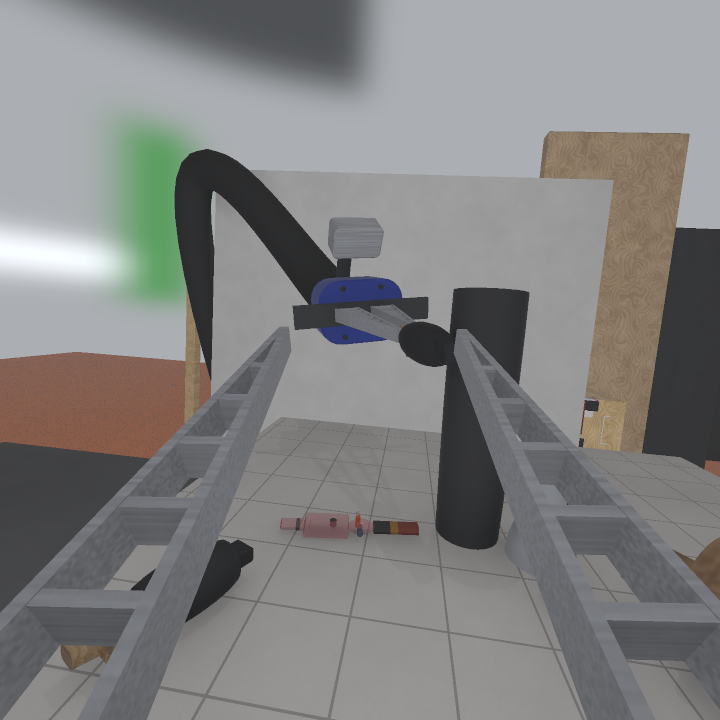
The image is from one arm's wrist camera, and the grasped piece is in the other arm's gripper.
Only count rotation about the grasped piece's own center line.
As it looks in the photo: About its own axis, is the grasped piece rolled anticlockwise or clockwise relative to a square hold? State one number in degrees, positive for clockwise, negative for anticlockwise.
-10
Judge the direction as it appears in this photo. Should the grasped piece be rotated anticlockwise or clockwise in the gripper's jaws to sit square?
Clockwise
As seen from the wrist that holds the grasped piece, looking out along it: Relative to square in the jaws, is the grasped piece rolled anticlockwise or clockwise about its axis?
Clockwise
